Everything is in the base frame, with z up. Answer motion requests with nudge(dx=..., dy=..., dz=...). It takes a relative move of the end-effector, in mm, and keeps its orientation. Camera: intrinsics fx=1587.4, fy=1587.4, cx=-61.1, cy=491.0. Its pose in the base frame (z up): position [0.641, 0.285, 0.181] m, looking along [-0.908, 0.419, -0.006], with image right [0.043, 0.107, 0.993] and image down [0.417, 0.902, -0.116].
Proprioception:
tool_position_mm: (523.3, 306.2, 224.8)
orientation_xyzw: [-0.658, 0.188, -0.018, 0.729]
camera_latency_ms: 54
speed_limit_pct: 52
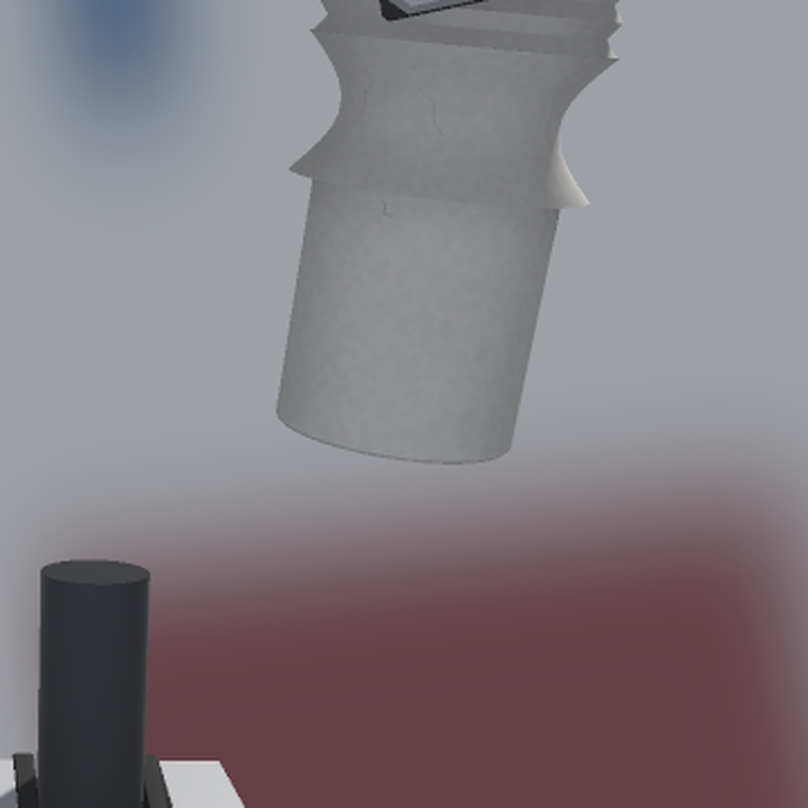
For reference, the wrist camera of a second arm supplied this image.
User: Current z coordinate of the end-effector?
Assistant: 224.8 mm
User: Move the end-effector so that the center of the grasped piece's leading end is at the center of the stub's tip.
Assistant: nudge(dx=-4.5, dy=12.0, dz=-23.9)
